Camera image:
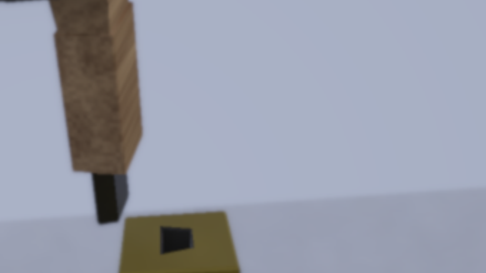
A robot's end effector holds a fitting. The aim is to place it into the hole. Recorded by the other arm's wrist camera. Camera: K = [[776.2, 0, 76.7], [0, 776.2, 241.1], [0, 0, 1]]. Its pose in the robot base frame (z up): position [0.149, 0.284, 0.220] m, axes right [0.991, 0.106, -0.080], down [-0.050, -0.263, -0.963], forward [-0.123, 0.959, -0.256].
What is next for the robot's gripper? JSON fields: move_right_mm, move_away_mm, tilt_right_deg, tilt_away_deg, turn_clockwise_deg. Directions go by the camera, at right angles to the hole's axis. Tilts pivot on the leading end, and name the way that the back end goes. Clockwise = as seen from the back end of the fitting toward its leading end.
{"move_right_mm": 7.6, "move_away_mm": -3.0, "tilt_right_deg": 0, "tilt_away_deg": 16, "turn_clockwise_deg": -12}

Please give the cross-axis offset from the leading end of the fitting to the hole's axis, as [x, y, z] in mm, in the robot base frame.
[7.7, -2.6, -0.2]

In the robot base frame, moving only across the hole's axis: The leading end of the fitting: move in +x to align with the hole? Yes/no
Yes

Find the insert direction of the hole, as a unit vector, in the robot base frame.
[0.01, 0.10, -0.99]

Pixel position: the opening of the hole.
(176, 238)

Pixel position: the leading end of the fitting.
(114, 210)

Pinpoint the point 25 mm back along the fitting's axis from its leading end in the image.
(95, 25)

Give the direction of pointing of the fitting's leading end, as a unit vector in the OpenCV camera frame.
[0.12, 0.80, 0.59]

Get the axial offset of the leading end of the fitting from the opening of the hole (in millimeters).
3.5 mm

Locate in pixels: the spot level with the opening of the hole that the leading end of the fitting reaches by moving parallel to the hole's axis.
(117, 235)
